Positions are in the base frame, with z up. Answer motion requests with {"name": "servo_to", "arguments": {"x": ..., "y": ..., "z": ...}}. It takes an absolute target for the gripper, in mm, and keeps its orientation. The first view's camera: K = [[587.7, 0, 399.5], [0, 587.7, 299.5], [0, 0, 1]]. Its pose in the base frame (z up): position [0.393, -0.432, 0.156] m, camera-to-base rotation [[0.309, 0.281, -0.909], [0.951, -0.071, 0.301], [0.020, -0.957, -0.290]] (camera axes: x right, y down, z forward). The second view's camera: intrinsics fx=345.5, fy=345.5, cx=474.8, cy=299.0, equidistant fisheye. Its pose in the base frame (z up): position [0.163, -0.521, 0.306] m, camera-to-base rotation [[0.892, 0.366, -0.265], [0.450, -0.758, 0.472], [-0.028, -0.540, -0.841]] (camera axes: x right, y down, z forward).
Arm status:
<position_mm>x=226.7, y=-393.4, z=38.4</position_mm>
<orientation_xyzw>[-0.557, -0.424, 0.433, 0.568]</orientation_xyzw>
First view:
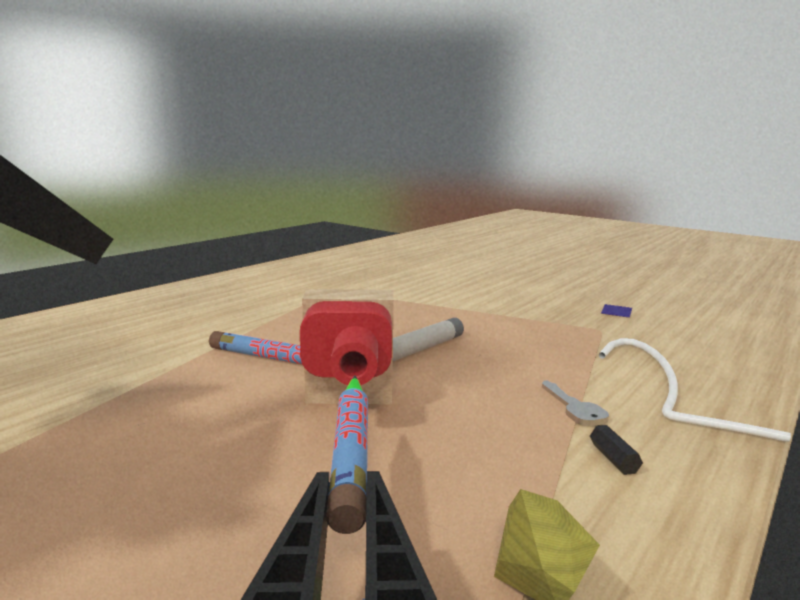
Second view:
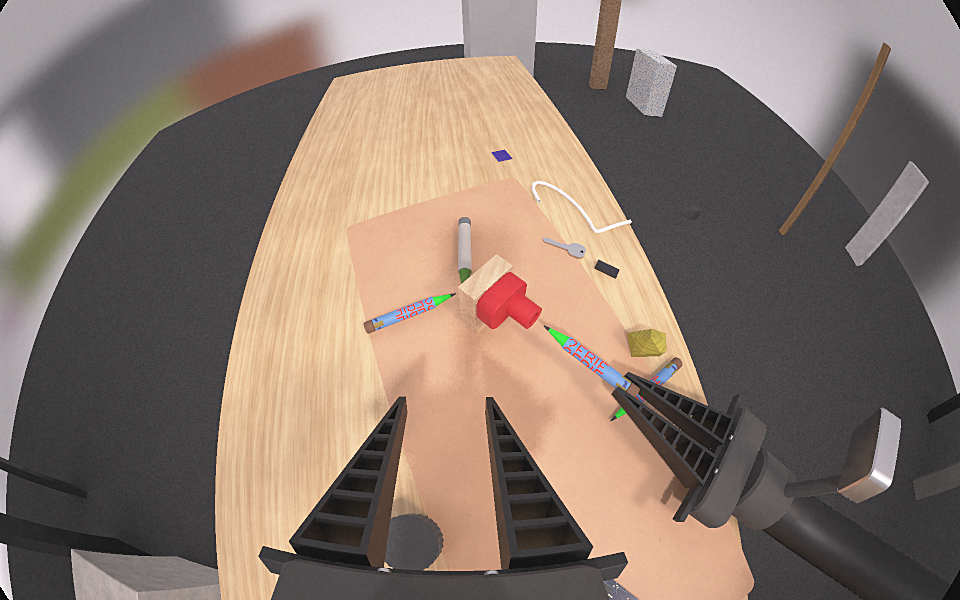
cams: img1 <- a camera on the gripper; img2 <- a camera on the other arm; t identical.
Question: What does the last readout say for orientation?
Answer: [-0.557, -0.424, 0.433, 0.568]
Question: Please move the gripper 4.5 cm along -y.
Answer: {"name": "servo_to", "arguments": {"x": 226.7, "y": -438.4, "z": 38.4}}
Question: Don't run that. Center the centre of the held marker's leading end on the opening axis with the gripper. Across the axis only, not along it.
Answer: {"name": "servo_to", "arguments": {"x": 226.4, "y": -394.5, "z": 40.0}}
